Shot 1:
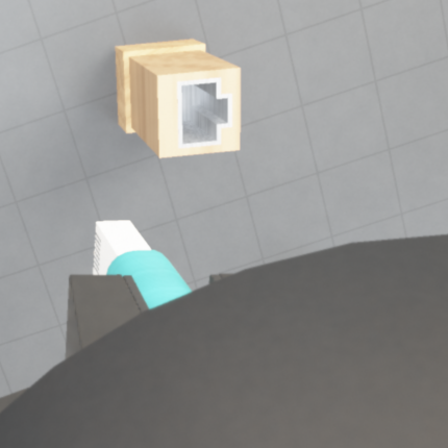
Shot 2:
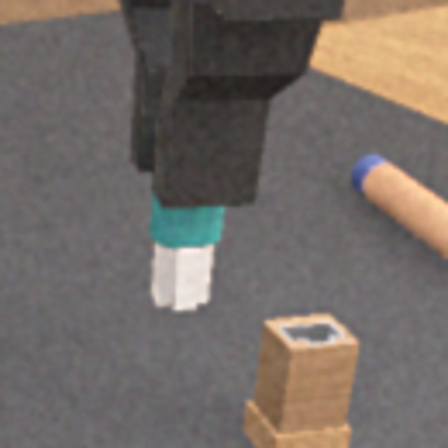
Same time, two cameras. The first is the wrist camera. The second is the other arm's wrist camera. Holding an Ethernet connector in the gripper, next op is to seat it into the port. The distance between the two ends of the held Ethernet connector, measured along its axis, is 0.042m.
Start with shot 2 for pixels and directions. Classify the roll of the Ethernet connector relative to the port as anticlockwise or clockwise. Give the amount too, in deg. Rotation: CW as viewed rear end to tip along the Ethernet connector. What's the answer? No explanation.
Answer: 6° clockwise
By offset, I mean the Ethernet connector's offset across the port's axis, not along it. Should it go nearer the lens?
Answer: Yes
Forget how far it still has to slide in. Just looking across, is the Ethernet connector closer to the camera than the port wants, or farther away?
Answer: farther away
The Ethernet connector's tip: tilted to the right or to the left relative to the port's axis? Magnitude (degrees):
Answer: 0°
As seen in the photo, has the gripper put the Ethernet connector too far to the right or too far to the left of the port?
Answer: It has put it too far to the left.
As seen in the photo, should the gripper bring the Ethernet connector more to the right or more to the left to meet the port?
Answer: It should bring it more to the right.
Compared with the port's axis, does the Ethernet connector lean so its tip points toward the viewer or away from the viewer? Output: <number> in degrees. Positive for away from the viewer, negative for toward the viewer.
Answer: +4
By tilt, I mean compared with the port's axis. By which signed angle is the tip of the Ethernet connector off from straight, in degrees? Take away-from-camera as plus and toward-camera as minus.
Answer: +4°
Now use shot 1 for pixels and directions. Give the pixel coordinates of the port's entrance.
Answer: (199, 113)
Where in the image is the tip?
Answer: (110, 247)
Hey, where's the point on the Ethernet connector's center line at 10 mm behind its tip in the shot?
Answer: (126, 273)
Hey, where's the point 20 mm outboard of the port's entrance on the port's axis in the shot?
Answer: (243, 144)
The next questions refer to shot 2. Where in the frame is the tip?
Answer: (179, 298)
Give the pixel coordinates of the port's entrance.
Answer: (311, 331)
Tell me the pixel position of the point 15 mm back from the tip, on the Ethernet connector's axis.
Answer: (184, 237)
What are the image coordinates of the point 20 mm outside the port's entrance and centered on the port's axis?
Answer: (324, 246)
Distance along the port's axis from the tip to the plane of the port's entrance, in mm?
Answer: 2 mm
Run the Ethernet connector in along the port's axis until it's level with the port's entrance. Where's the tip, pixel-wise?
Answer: (178, 308)
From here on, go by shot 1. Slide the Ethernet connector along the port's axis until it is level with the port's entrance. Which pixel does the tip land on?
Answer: (107, 242)
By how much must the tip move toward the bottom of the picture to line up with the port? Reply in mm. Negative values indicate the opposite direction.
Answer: -27
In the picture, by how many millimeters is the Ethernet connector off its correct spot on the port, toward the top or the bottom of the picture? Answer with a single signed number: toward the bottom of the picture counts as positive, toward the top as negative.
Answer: +27 mm
